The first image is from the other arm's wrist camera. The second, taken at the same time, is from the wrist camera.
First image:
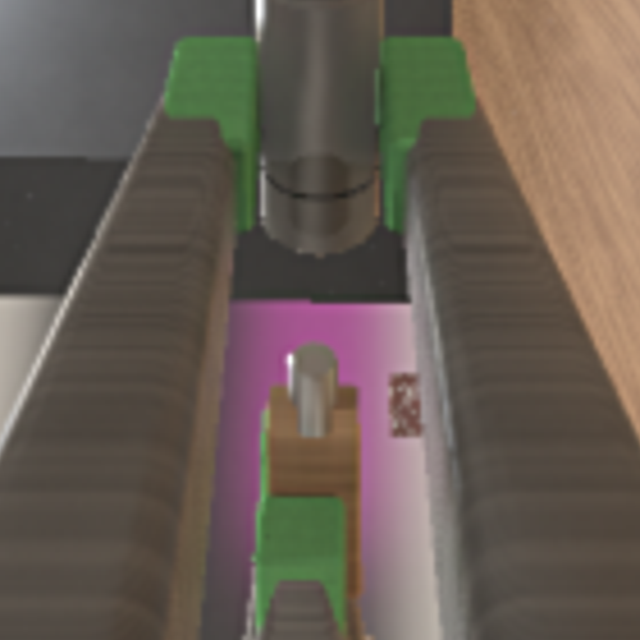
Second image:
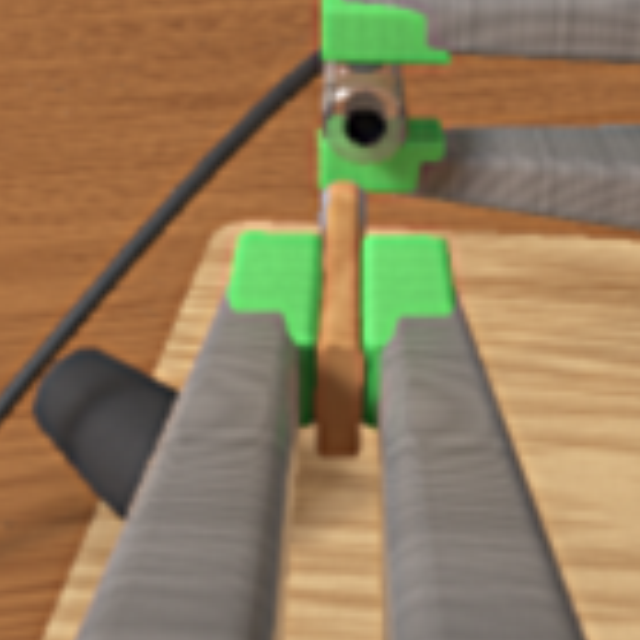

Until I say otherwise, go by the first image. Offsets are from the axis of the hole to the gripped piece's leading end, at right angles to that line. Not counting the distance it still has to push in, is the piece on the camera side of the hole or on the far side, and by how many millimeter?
On the far side, 2.2 mm.

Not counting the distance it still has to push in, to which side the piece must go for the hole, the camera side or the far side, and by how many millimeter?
To the camera side, 2.2 mm.
